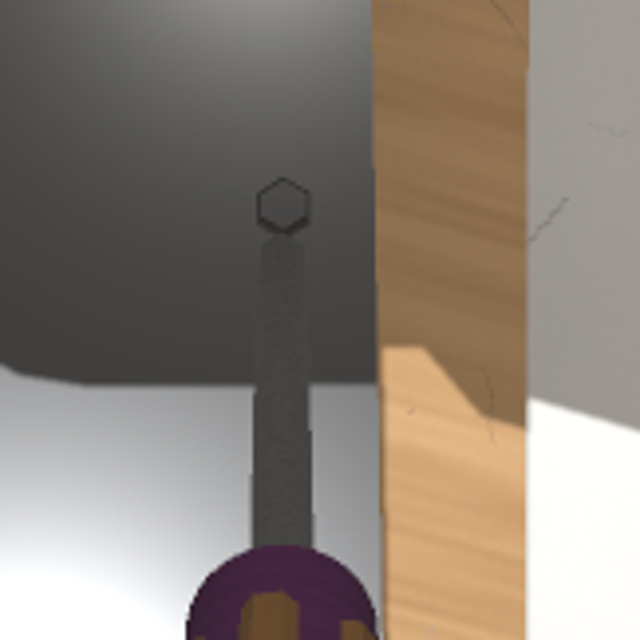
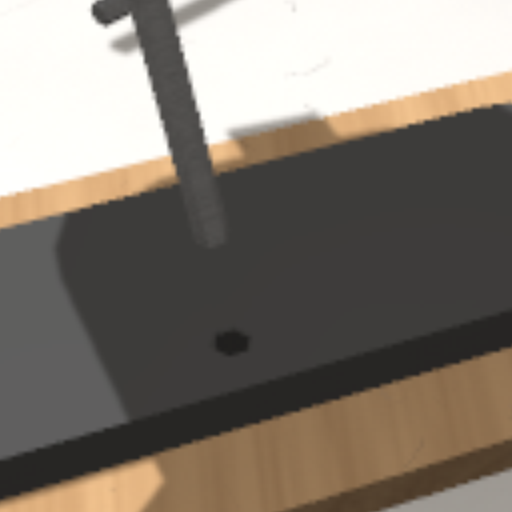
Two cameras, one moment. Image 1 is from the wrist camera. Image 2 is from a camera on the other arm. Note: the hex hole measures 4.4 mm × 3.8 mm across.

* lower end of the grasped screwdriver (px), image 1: [282, 256]
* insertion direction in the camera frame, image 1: [-0.01, -0.40, 0.91]
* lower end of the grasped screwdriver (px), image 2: [212, 237]
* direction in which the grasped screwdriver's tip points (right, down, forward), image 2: [0.13, 0.68, 0.72]
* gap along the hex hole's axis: 15.2 mm
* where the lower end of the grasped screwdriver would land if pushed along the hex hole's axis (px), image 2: [215, 343]
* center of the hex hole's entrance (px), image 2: [231, 340]
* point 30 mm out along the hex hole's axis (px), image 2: [226, 121]
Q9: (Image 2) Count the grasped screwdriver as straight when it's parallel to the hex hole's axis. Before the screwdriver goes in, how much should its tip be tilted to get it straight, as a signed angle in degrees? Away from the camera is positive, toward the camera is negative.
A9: -3°
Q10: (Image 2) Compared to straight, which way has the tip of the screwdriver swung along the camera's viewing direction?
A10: Away from the camera
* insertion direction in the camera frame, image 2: [-0.04, 0.73, 0.68]
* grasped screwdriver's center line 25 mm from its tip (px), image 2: [162, 50]
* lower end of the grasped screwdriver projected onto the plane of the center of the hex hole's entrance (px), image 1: [280, 230]
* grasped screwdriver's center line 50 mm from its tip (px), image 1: [281, 521]
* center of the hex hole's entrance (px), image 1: [283, 208]
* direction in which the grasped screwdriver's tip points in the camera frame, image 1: [0.00, -0.57, 0.82]
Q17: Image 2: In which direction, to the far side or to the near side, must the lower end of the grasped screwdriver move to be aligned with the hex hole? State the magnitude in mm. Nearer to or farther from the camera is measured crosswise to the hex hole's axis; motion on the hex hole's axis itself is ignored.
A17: far side, 0.4 mm
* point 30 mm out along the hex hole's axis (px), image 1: [286, 259]
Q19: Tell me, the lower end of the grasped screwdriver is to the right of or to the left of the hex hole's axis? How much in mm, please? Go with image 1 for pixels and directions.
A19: left, 0.2 mm
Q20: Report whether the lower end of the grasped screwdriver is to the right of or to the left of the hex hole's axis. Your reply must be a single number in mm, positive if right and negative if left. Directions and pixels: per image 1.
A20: -0.2
